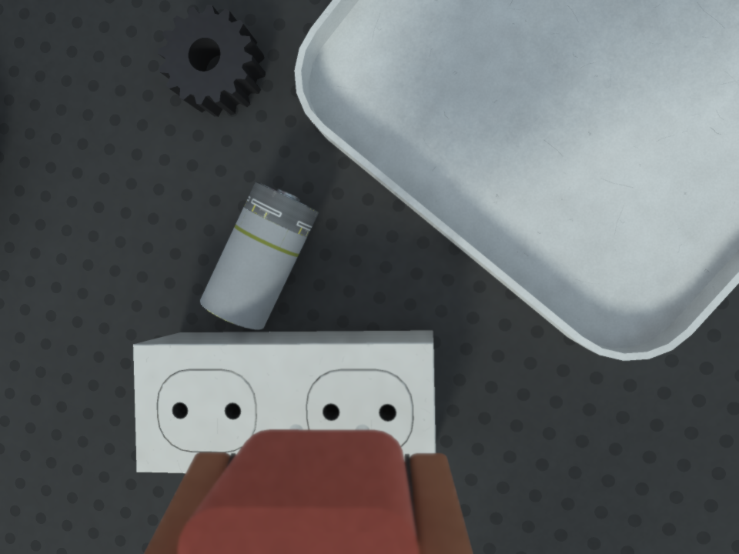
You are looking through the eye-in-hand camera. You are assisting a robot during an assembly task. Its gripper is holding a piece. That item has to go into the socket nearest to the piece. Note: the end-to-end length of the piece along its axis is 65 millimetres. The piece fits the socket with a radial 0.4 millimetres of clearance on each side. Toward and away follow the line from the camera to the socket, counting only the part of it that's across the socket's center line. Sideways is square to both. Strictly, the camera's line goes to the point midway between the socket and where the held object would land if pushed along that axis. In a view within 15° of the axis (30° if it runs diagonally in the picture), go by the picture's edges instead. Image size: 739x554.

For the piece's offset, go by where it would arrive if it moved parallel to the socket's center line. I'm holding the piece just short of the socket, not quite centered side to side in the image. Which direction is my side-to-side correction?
Rightward.
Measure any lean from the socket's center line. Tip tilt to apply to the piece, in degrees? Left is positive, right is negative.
-5.7°
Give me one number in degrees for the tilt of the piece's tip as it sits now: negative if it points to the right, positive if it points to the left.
+5.7°
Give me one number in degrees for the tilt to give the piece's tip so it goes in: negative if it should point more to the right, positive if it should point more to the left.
-5.7°
